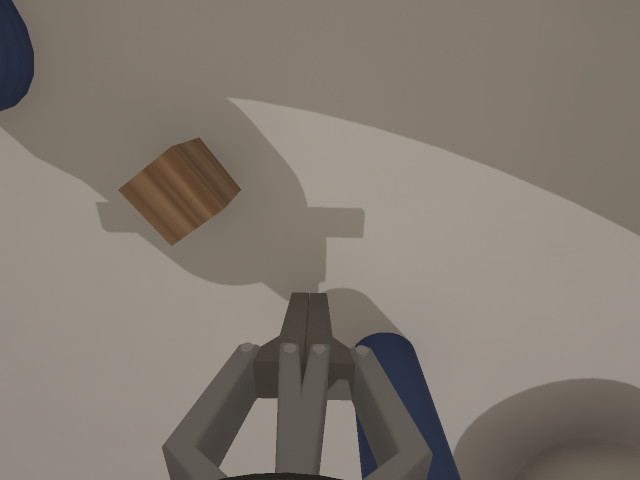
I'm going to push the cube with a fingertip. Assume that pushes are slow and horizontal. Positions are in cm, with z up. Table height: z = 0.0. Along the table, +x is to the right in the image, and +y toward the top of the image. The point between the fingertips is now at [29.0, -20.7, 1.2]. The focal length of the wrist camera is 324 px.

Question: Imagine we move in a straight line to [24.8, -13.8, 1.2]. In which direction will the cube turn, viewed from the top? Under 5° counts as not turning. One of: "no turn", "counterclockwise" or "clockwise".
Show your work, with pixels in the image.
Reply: The push goes from [309, 308] to [201, 163].
In the image, it goes mostly up.
The center of mass is at [185, 189].
The push's line passes right of the center of mass.
Pushing up, right of the center of mass, turns it counterclockwise.
Answer: counterclockwise

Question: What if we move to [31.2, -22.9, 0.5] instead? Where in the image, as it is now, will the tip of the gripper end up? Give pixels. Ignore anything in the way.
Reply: [353, 335]

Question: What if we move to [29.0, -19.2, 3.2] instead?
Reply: [306, 306]

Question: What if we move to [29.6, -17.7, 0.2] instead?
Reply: [323, 242]
